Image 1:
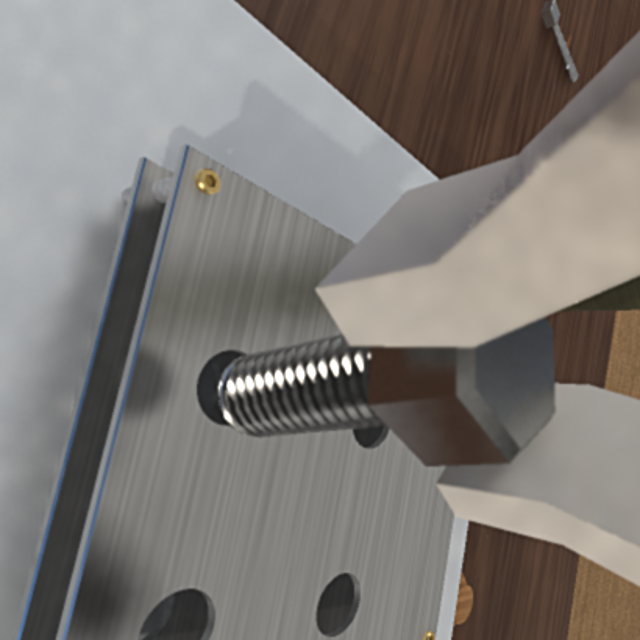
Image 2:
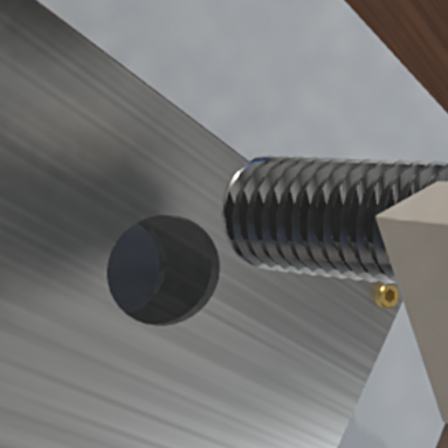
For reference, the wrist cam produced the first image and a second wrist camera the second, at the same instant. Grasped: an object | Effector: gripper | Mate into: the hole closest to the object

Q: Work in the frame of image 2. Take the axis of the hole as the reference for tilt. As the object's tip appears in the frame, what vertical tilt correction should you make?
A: Tip tilted down

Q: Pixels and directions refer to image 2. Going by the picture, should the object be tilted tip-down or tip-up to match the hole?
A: tip-down

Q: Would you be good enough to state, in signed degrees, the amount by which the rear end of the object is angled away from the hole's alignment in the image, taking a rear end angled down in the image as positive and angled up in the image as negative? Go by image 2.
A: +2°

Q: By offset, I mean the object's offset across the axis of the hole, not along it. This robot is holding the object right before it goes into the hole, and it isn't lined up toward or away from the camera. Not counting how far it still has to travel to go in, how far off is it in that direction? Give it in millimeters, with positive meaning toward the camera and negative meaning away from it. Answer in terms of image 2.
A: -2.4 mm

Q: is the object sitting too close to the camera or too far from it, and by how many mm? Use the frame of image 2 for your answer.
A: too far from the camera, 2.4 mm

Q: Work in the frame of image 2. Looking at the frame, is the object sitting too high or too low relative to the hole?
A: Too high

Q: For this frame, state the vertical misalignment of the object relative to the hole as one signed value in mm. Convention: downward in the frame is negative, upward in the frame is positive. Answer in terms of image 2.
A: +9.1 mm

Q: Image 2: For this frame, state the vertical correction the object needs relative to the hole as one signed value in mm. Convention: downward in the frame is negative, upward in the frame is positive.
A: -9.1 mm

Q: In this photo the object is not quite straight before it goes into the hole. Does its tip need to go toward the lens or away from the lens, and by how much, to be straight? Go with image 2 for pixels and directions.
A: Away from the lens, 9°

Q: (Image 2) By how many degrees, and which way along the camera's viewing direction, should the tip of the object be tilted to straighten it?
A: 9° away from the camera

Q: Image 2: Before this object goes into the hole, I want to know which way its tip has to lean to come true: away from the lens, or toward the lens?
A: Away from the lens
